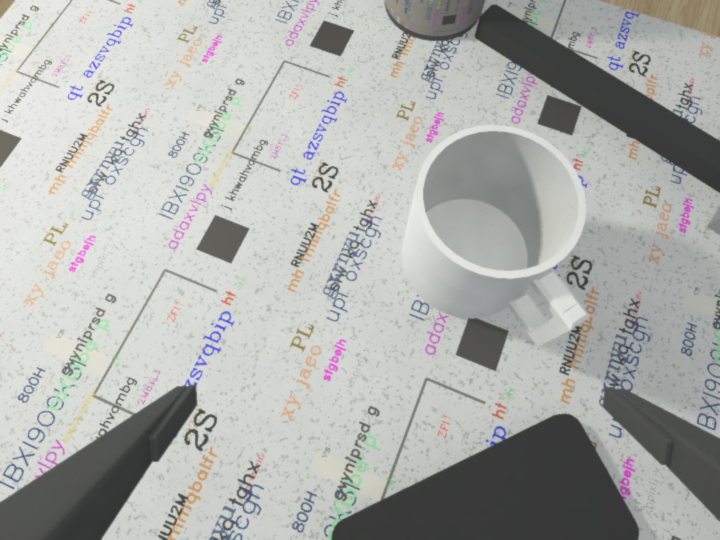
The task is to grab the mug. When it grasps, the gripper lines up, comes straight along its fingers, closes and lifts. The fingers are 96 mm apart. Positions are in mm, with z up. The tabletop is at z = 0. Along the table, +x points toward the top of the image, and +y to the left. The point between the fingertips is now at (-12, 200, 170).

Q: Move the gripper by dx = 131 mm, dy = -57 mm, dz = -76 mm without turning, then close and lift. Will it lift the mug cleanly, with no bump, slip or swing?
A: No.

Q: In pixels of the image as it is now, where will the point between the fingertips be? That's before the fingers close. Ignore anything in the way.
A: (502, 119)

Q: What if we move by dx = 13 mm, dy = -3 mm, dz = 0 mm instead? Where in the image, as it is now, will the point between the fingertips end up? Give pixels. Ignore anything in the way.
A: (411, 341)

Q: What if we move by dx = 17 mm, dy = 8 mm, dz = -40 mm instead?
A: (365, 352)

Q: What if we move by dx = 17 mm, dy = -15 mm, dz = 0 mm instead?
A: (458, 325)

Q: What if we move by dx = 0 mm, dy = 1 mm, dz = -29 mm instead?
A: (389, 403)

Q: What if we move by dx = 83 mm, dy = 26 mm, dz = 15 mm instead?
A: (298, 63)

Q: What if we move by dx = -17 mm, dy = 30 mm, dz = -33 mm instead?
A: (290, 466)
